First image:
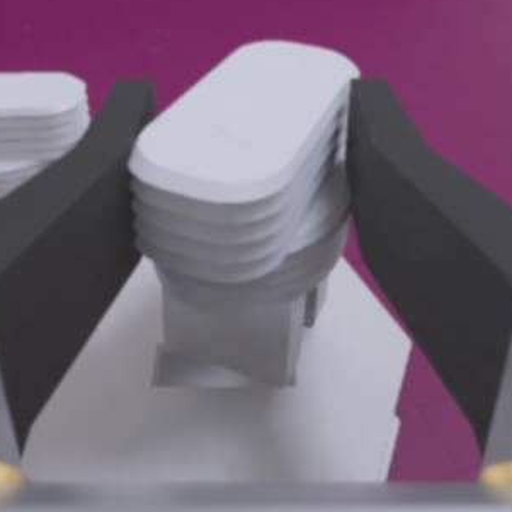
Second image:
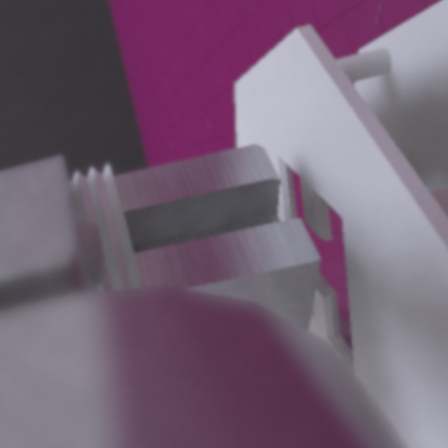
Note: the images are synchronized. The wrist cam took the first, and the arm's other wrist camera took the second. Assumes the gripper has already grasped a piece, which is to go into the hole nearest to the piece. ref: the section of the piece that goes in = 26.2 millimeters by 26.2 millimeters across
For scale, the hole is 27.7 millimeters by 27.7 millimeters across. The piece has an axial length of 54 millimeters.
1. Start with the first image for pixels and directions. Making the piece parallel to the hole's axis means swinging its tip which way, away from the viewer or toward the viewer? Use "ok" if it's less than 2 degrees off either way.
ok
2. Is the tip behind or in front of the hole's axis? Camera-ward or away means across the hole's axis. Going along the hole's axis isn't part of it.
In front
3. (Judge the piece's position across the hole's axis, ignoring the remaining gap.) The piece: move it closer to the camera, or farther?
Farther
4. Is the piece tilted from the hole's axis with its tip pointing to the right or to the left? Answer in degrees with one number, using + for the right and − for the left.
-2
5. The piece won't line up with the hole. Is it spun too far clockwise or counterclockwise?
It's spun 23° too far clockwise.
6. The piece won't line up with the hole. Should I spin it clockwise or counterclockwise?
Spin it 23° counterclockwise.
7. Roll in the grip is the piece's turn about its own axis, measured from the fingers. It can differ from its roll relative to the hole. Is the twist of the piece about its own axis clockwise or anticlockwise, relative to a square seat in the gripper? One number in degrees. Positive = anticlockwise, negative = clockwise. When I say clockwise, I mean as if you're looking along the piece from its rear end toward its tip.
-23
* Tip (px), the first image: (248, 324)
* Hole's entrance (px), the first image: (226, 331)
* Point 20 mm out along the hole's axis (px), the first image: (224, 261)
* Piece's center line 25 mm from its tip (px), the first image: (252, 230)
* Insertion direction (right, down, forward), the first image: [0.00, 0.89, 0.45]
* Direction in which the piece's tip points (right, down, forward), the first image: [-0.03, 0.89, 0.46]
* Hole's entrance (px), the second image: (314, 259)
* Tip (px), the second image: (285, 250)
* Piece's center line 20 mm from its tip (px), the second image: (167, 275)
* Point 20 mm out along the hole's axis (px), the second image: (200, 286)
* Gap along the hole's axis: 6 mm
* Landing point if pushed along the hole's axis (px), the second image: (318, 242)
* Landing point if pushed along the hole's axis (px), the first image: (248, 343)
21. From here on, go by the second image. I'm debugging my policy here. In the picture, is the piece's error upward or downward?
Upward
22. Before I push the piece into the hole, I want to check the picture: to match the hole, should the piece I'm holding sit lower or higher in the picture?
lower
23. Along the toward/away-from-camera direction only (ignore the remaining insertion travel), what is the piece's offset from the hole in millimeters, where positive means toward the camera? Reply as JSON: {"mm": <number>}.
{"mm": 5}
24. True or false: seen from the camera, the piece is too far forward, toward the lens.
True
